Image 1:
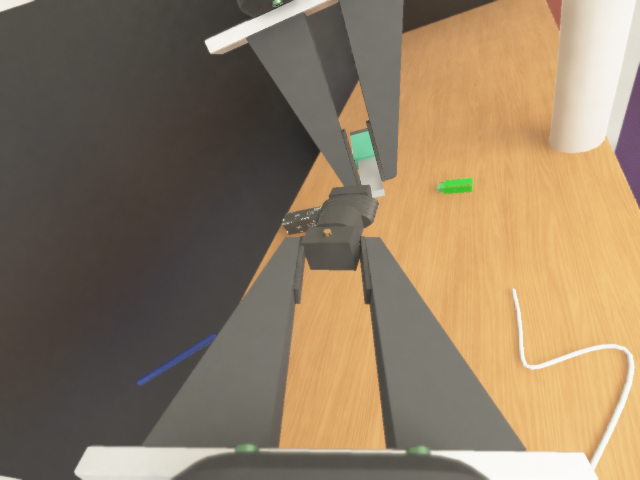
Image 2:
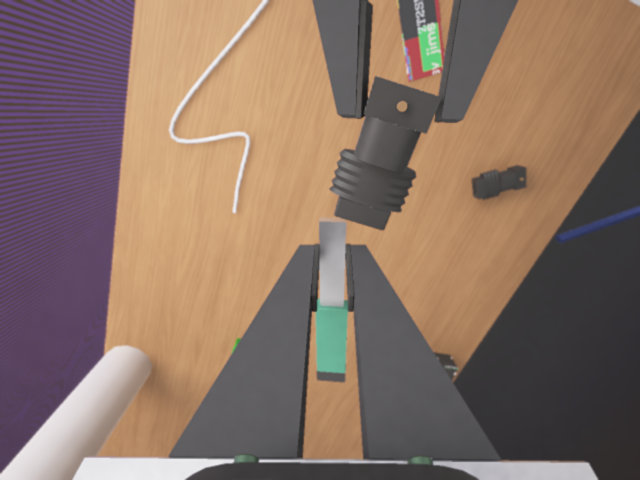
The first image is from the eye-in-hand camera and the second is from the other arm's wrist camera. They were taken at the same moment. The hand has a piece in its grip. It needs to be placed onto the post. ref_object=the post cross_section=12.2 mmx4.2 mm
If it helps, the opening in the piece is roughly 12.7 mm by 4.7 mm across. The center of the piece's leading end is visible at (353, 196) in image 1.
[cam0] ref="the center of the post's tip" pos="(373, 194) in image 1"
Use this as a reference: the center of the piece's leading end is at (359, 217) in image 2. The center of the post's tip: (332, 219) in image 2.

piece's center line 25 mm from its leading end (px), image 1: (342, 222)
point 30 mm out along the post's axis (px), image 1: (380, 222)
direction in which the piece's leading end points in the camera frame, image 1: [0.27, -0.65, 0.71]
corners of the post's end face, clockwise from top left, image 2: (320, 217), (346, 218), (346, 222), (318, 221)
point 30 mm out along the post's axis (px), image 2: (333, 151)
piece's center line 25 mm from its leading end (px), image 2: (379, 161)
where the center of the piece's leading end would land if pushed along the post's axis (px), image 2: (358, 223)
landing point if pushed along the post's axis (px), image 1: (352, 194)
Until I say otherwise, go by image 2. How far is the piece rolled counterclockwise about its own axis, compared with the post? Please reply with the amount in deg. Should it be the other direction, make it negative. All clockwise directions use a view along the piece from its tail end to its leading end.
-2
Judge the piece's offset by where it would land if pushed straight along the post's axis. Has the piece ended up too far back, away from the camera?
No
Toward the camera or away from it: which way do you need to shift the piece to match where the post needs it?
Away
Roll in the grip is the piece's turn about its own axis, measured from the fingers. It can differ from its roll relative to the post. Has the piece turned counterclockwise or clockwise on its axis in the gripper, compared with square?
counterclockwise
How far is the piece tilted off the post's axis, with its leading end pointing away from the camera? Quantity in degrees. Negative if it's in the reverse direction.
1
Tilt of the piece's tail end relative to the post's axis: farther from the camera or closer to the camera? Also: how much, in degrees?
1° closer
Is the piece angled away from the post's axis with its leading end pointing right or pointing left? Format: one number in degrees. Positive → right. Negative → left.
-15
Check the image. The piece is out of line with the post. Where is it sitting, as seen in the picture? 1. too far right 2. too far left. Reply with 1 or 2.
1
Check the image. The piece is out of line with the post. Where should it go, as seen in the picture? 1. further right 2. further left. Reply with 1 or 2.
2
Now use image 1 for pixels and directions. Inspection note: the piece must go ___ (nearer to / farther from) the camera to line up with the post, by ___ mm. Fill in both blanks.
Farther from, 3 mm
